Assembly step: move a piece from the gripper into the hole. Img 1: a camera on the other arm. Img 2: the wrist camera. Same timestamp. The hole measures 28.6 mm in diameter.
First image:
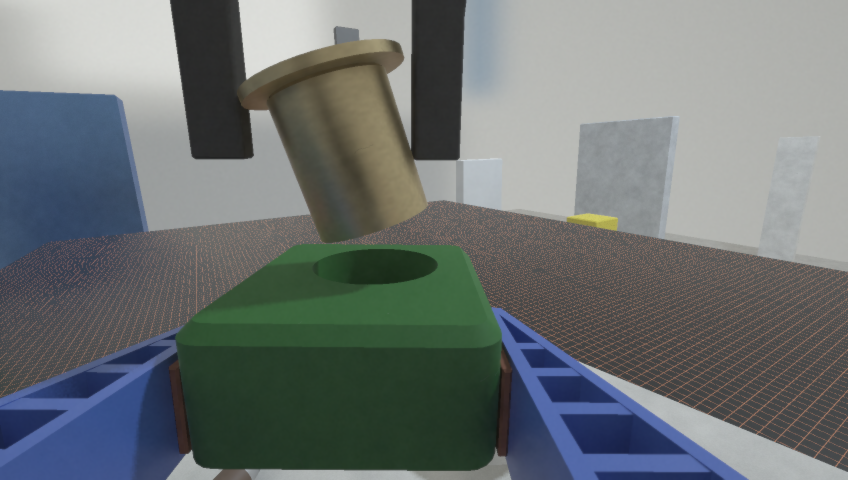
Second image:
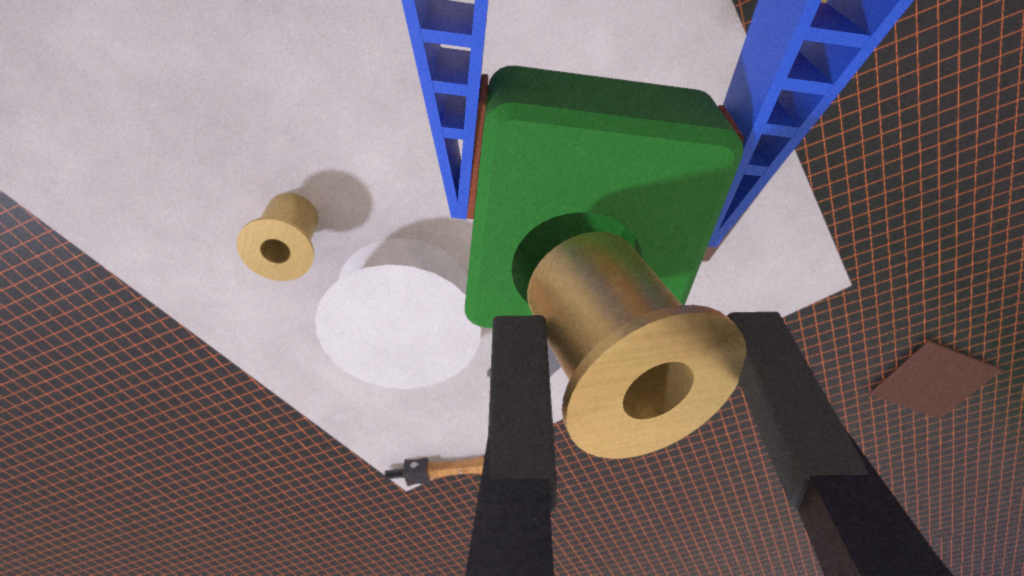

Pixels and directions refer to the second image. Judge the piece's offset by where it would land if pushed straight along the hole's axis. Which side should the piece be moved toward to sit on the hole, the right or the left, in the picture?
left
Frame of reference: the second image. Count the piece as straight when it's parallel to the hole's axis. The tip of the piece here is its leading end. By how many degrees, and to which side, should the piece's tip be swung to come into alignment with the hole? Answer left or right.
18 degrees, right
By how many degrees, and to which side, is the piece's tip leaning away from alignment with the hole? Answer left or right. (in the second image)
18 degrees, left
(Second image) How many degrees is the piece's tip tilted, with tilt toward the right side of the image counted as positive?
-18°
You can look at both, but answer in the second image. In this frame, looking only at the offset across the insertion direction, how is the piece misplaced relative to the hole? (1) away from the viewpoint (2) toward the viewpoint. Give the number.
2
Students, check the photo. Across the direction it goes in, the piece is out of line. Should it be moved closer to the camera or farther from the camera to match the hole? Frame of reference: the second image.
Farther
